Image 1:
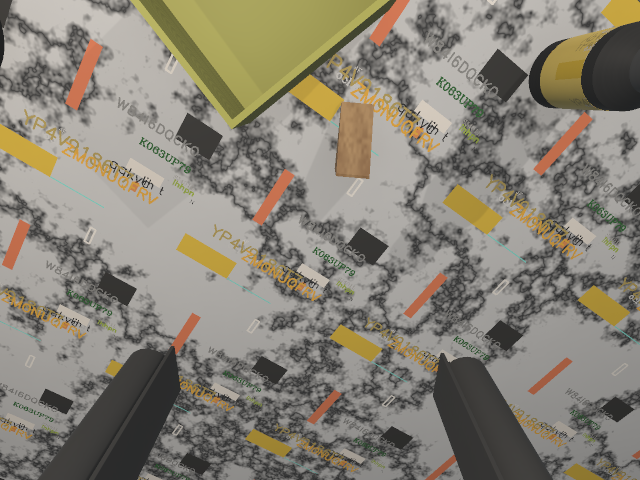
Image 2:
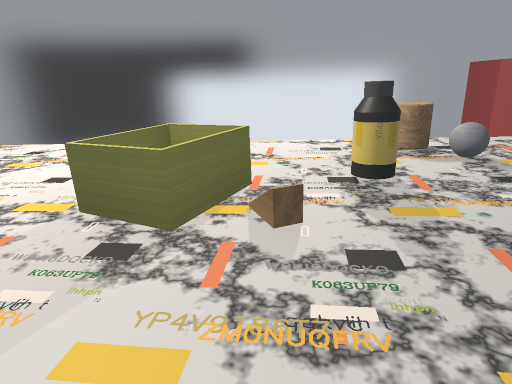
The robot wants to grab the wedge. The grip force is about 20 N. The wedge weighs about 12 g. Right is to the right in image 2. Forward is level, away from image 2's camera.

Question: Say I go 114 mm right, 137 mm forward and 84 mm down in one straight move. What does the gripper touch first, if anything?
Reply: Nothing
